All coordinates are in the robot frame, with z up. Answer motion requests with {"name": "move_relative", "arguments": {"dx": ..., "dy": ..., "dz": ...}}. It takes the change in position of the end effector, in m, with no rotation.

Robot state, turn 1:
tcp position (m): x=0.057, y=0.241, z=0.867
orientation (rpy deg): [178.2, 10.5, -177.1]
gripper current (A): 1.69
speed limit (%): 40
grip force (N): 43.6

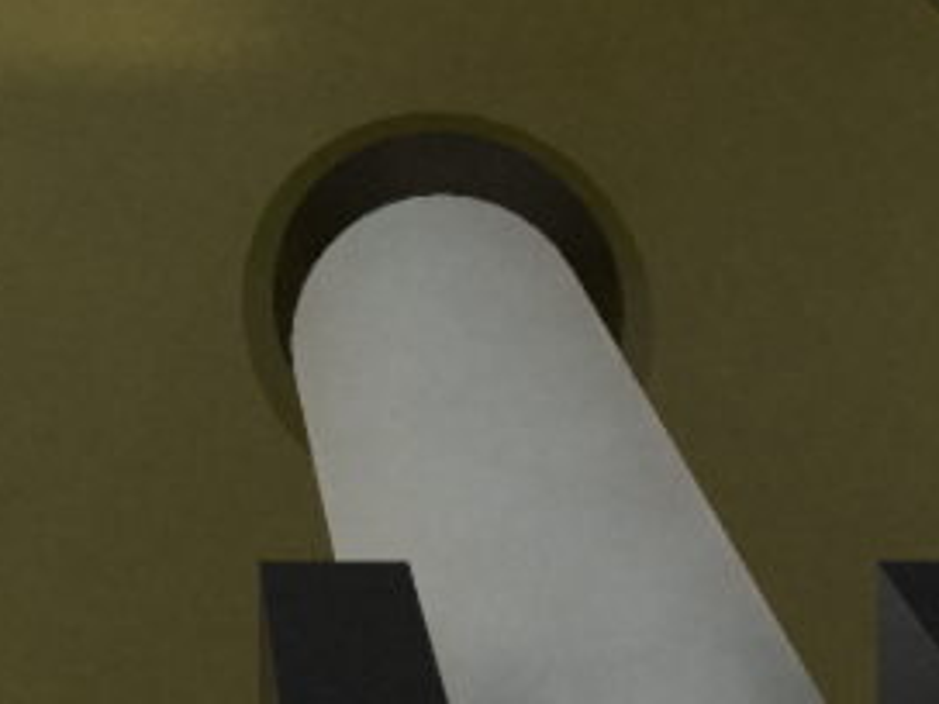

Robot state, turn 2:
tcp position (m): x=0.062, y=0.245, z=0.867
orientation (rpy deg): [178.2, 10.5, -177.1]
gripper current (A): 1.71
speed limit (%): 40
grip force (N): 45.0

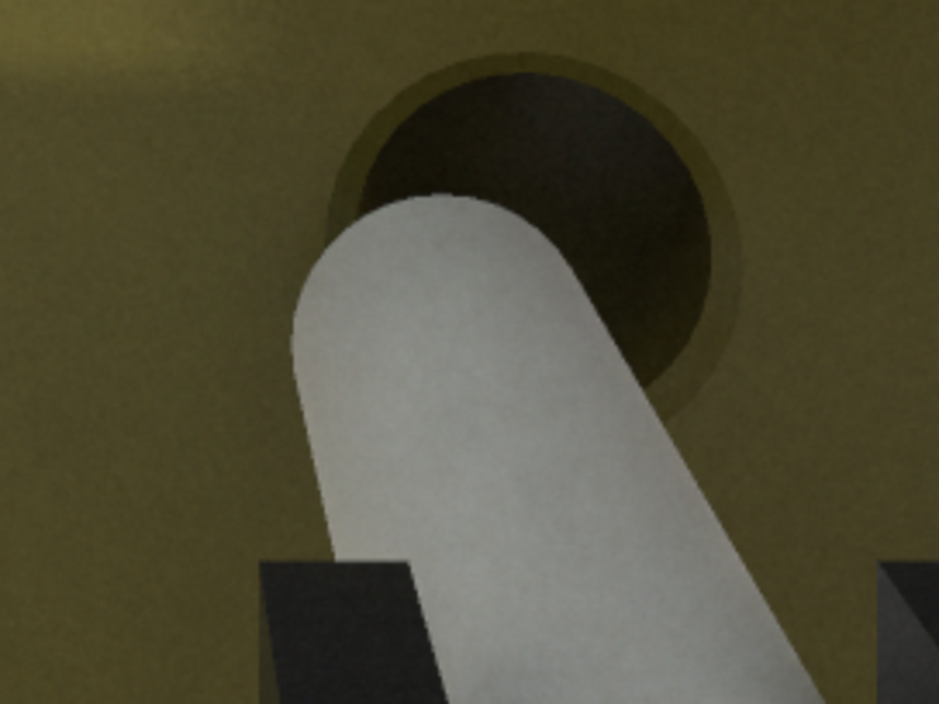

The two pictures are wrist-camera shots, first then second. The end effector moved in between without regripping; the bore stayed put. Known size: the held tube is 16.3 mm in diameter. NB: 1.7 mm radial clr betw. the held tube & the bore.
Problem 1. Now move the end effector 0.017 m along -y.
{"name": "move_relative", "arguments": {"dx": 0.000, "dy": -0.017, "dz": 0.000}}

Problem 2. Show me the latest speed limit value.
40%
